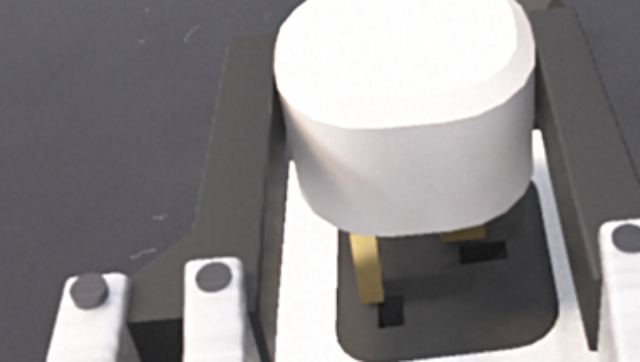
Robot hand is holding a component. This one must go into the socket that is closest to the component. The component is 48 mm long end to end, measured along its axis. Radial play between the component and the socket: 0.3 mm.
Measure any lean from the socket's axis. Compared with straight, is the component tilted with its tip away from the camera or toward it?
It's tilted with its tip away from the camera.
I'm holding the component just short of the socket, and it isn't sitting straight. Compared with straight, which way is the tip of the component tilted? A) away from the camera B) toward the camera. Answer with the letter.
A
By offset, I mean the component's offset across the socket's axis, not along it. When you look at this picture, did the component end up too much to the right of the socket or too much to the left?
left
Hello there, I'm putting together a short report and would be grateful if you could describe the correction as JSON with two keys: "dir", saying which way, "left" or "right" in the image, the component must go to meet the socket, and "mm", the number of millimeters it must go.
{"dir": "right", "mm": 2.9}
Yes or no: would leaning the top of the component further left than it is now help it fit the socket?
yes
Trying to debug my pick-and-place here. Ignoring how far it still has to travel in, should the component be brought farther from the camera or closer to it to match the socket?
Closer
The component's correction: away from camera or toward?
Toward the camera.
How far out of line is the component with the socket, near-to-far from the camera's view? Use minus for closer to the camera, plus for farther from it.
+4.9 mm
